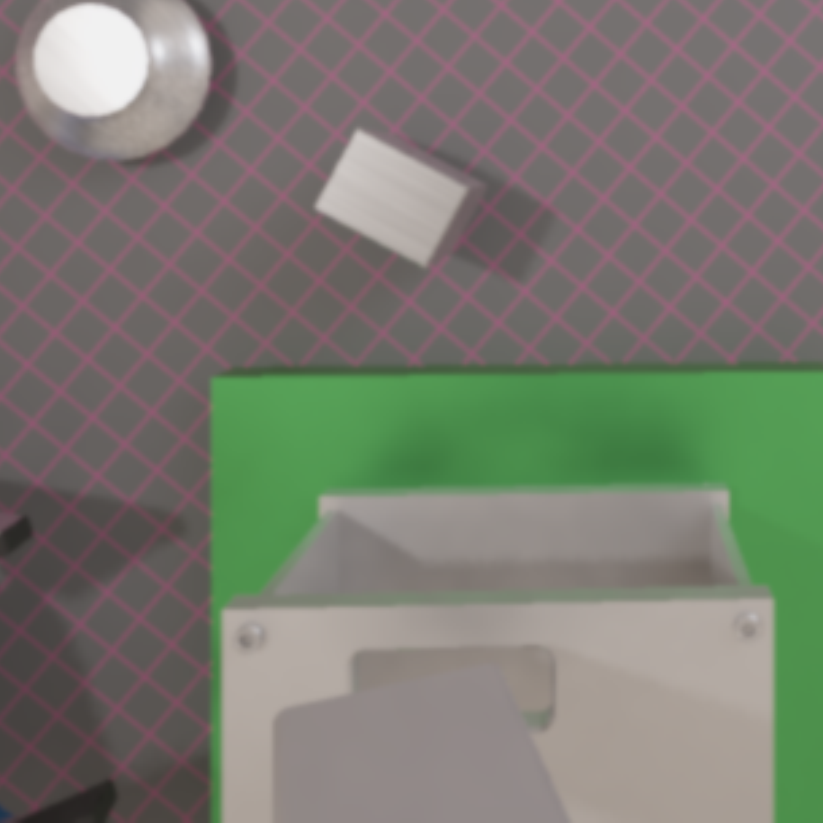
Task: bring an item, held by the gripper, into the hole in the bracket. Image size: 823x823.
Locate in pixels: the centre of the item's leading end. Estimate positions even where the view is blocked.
(391, 723)

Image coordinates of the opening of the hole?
(451, 691)

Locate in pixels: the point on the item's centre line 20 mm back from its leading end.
(408, 796)

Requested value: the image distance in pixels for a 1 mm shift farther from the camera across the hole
4.9

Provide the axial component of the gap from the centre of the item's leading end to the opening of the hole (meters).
0.0218 m

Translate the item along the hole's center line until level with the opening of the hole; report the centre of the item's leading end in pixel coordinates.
(416, 657)

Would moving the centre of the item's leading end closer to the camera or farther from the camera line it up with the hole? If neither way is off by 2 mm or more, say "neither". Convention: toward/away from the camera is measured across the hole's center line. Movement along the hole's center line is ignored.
farther

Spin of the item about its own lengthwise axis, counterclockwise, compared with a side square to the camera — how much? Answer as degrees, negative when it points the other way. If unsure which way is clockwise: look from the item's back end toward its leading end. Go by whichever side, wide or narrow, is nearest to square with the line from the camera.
-11

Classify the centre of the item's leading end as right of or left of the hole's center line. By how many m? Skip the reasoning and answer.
left, 0.0090 m

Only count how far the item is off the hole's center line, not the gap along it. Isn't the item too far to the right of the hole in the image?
No

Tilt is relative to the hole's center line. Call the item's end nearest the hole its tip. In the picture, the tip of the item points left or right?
left

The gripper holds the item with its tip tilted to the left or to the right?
The tip is tilted to the left.
